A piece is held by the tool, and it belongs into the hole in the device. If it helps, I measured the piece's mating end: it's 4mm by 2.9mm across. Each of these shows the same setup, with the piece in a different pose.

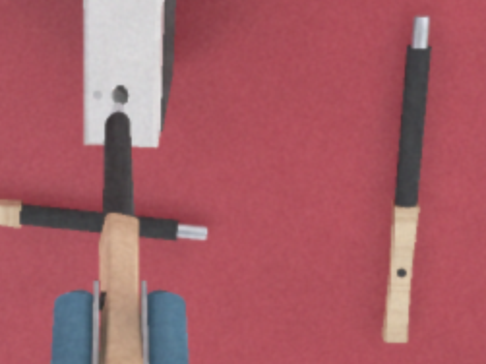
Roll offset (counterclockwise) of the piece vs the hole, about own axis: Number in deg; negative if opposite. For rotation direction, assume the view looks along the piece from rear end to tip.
-13
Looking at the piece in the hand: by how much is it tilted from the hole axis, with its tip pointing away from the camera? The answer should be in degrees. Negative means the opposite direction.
2
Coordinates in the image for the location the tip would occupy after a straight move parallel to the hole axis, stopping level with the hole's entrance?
(123, 91)

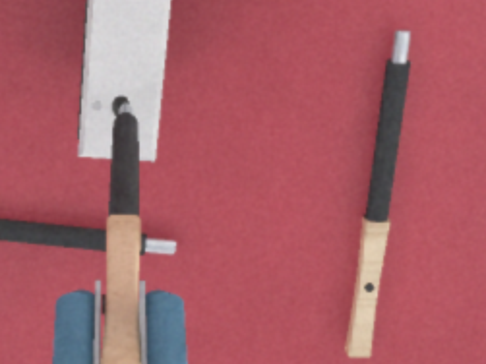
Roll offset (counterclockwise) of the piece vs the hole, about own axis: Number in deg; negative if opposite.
4
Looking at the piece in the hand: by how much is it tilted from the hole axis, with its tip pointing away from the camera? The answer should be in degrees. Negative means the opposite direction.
0
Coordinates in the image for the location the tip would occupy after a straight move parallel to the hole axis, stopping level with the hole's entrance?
(126, 111)

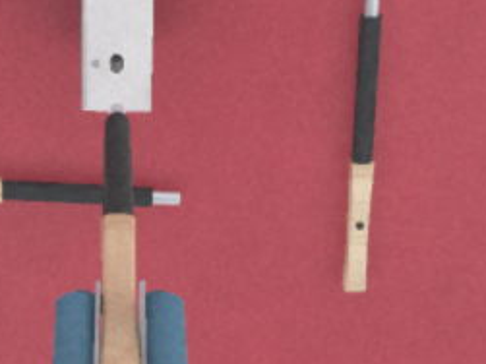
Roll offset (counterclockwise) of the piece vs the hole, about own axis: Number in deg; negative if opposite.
0
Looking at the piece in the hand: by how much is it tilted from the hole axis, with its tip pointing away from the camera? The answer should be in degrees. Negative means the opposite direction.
0
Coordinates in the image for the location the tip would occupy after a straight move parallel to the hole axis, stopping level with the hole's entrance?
(116, 63)

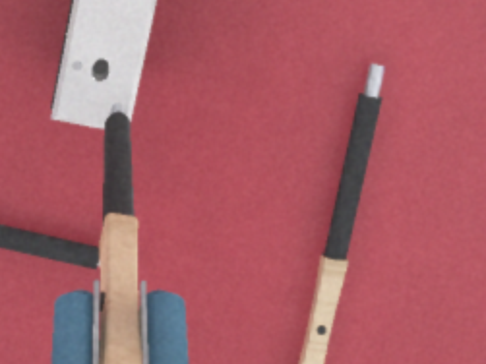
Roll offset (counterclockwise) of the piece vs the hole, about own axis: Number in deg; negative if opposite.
1
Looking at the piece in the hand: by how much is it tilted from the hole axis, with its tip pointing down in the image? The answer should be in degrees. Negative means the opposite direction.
-8
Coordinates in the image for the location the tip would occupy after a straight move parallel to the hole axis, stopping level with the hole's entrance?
(117, 110)

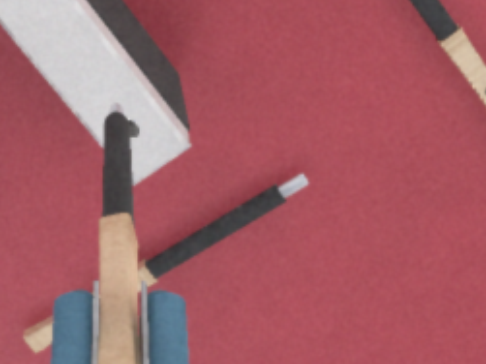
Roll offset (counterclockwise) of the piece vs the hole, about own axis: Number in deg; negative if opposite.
-24
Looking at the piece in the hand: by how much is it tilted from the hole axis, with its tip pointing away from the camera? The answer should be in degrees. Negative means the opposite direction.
0
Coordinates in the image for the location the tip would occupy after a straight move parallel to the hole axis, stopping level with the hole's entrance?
(116, 83)

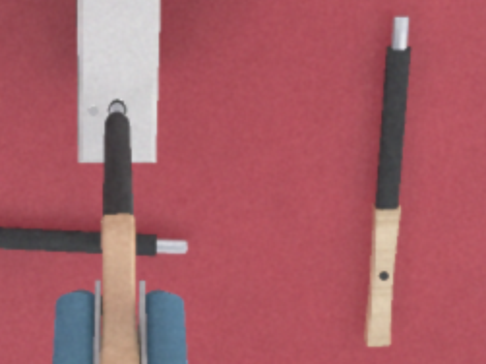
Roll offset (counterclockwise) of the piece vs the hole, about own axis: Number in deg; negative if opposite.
2
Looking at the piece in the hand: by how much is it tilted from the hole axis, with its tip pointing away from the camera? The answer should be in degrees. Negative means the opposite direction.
0
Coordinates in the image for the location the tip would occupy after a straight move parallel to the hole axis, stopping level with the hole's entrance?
(117, 110)

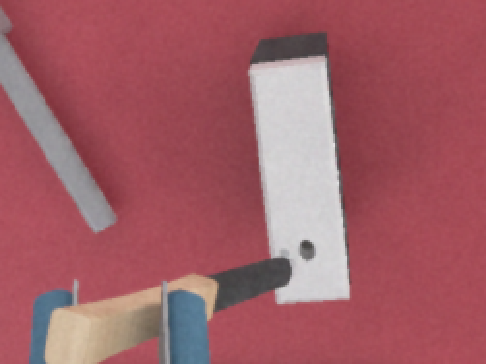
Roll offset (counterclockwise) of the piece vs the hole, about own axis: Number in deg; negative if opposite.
-16
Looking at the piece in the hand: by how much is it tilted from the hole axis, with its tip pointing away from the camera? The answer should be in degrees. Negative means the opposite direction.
13
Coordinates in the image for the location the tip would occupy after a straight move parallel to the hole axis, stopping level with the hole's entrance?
(292, 246)

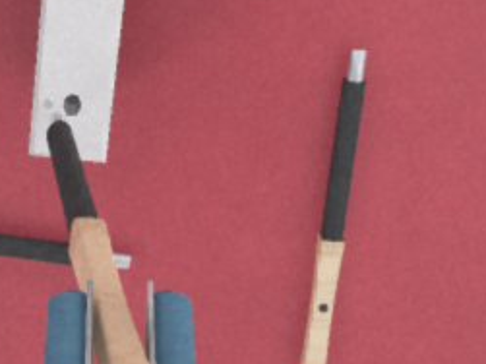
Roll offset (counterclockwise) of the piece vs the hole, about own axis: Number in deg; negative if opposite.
-2
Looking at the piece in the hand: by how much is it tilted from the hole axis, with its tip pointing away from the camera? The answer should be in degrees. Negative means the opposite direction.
-1
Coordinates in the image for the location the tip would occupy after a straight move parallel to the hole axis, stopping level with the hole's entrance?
(55, 116)
